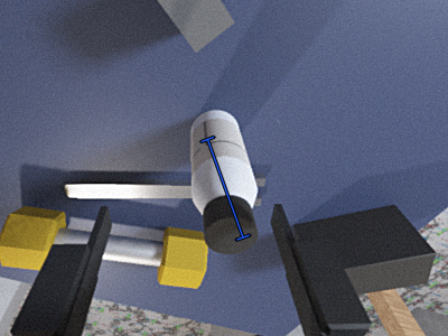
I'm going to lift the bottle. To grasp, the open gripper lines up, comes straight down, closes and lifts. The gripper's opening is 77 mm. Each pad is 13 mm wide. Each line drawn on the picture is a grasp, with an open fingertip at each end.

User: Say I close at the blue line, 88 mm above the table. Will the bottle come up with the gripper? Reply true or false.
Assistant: true
